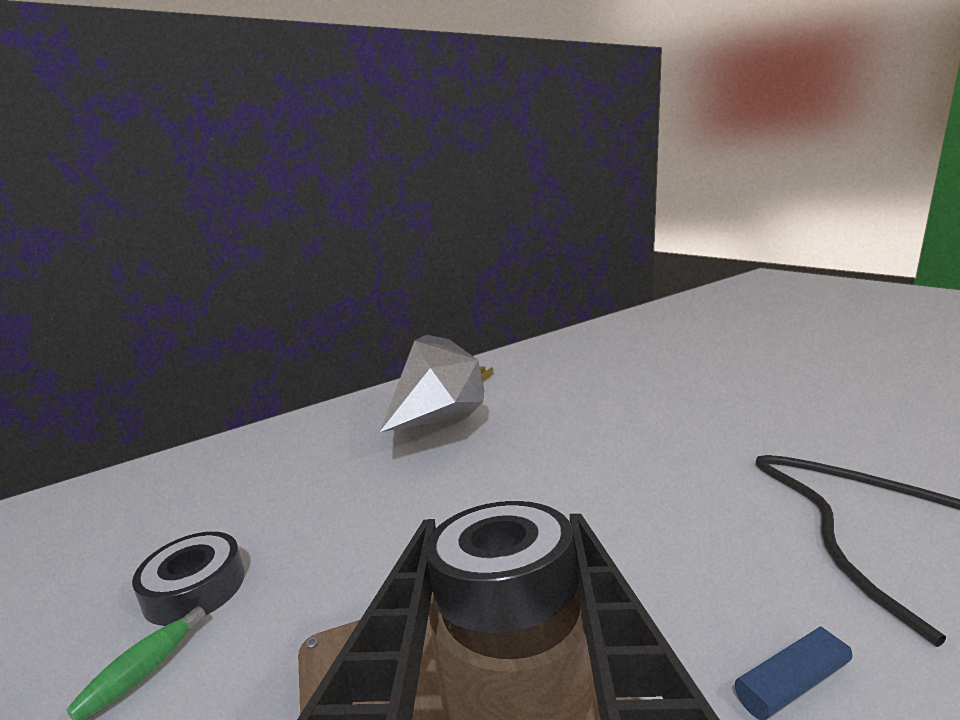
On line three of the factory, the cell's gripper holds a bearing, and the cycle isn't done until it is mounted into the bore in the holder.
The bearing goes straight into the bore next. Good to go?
No. Swing the bearing's upper end 4 degrees right and 9 degrees to the near side, pivoting on its bottom. Move the bearing 1 mm right and 6 mm to the far side. Then guide it straight in.
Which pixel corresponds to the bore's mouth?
(509, 599)
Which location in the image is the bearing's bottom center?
(505, 582)
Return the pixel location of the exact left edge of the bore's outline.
(440, 603)
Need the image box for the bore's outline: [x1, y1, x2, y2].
[441, 551, 580, 659]
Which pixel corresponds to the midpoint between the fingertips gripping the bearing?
(502, 532)
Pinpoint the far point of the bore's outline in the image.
(506, 551)
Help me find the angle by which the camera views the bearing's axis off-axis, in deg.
56
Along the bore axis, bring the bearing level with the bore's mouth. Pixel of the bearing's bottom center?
(507, 614)
